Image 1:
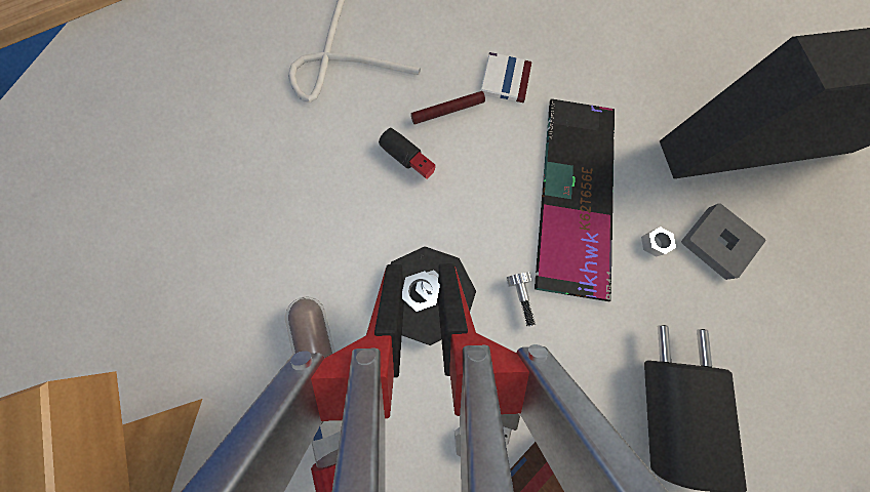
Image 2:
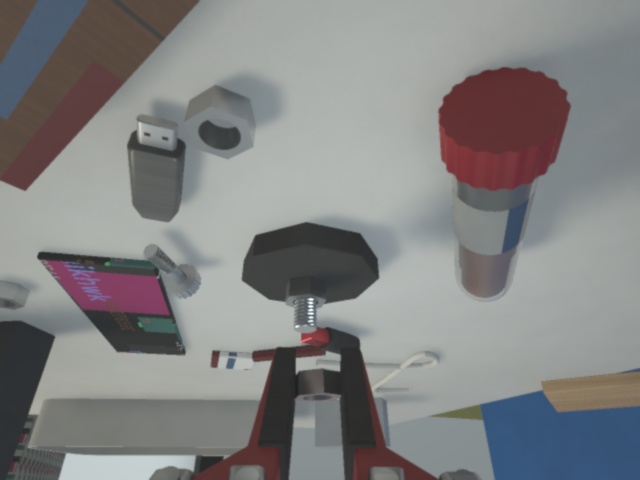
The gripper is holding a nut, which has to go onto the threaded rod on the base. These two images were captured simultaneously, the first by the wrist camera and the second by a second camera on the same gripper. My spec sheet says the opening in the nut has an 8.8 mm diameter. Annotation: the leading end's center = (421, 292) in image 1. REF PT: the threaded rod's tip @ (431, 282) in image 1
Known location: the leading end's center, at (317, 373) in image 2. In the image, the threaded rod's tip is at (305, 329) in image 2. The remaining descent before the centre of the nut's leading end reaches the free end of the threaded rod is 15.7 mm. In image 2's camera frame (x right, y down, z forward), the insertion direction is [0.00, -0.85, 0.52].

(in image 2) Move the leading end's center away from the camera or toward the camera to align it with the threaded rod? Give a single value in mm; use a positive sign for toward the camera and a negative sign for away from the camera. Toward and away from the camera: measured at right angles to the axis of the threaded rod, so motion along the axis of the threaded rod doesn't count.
-6
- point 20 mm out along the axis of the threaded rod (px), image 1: (432, 275)
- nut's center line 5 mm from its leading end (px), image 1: (420, 291)
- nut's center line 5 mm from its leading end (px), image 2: (317, 391)
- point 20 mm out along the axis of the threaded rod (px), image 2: (303, 392)
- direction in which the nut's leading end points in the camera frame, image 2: [-0.04, -0.86, 0.52]
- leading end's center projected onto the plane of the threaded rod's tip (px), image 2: (317, 323)
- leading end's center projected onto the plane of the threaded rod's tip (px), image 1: (421, 296)
